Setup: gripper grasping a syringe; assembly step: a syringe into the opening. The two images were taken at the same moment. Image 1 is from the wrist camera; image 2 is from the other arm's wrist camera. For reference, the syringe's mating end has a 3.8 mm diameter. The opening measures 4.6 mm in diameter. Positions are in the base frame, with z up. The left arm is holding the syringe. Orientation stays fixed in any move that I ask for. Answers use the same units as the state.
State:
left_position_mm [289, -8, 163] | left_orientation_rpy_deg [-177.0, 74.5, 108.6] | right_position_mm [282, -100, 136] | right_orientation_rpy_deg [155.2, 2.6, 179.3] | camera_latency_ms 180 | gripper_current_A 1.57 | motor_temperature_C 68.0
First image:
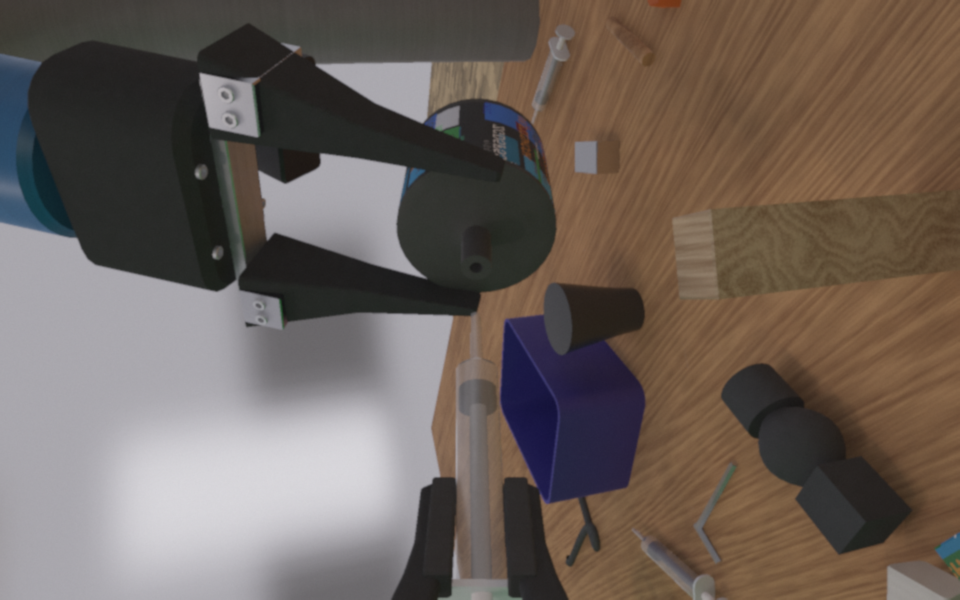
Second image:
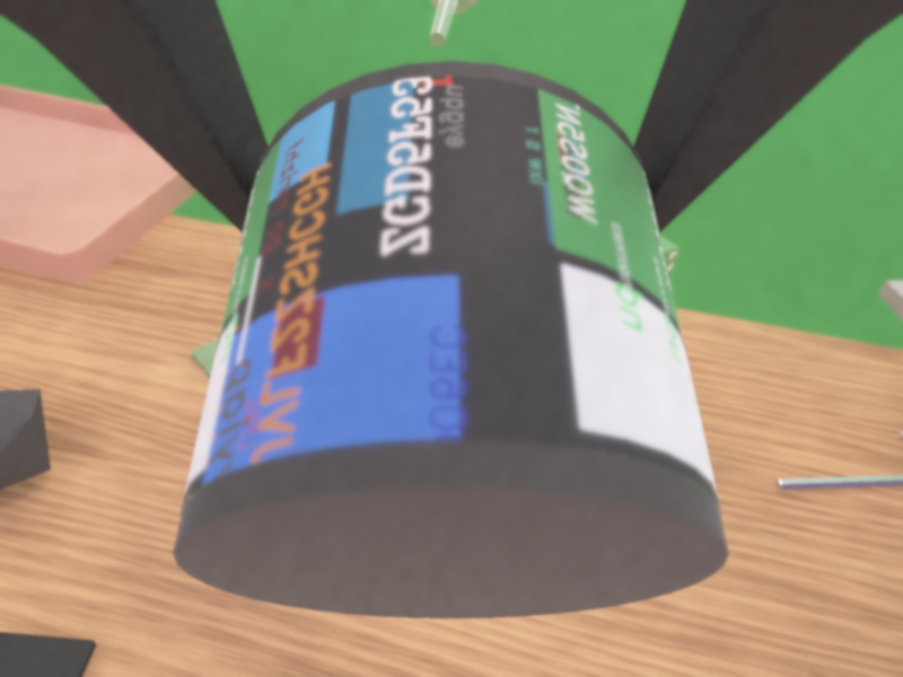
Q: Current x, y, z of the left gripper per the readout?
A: [289, -8, 163]
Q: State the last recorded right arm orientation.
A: [155.2, 2.6, 179.3]
